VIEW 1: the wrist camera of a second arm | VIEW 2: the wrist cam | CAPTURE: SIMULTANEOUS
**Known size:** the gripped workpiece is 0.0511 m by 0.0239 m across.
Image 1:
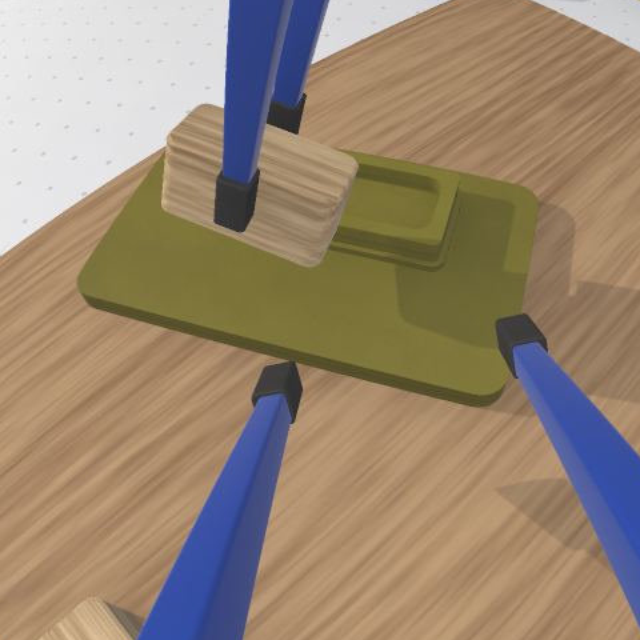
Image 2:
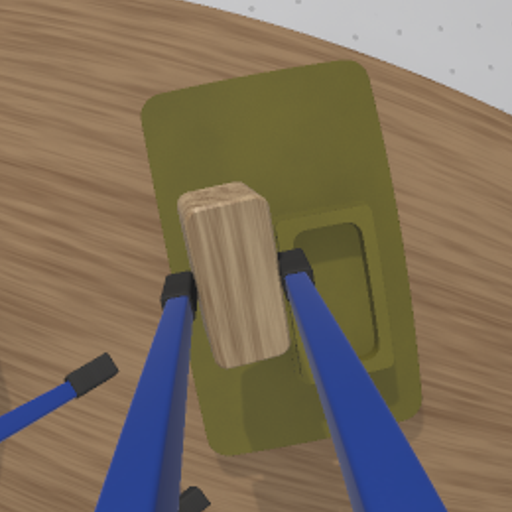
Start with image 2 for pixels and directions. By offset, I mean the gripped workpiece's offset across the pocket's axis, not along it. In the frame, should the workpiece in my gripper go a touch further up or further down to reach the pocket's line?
down

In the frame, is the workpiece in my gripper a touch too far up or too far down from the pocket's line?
up

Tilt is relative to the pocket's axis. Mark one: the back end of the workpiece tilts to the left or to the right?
right

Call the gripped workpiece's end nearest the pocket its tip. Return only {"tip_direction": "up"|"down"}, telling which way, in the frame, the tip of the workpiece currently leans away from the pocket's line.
{"tip_direction": "up"}

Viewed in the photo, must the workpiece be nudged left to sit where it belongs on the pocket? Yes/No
No

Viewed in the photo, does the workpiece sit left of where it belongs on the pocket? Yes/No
Yes

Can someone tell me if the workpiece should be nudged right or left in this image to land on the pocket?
It should be nudged right.
